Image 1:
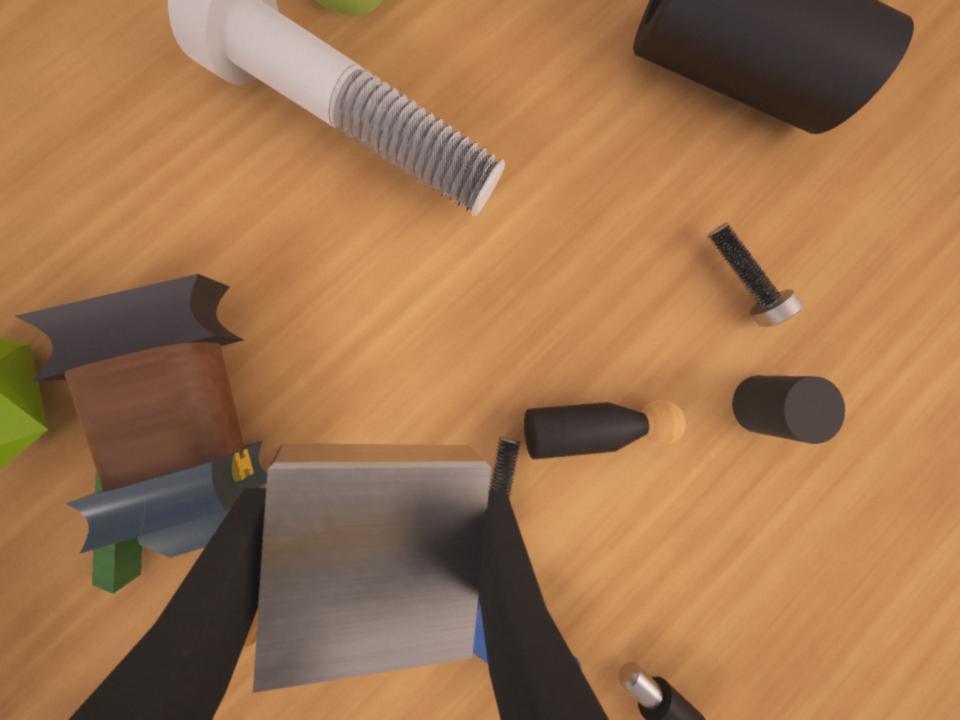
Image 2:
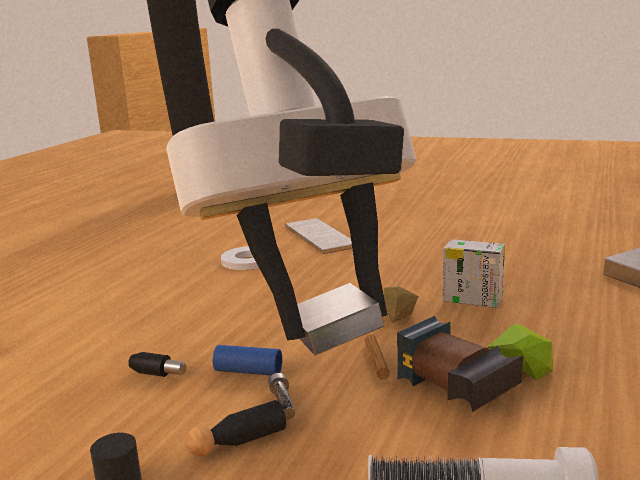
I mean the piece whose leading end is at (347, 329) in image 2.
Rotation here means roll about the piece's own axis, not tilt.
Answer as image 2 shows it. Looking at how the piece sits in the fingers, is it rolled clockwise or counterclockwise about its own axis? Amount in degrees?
counterclockwise, 9°
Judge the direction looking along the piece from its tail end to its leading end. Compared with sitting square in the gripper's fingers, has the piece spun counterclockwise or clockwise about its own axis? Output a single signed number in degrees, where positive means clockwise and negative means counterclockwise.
9
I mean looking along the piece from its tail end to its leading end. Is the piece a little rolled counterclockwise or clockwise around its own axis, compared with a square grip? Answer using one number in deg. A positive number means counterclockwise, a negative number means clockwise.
-9
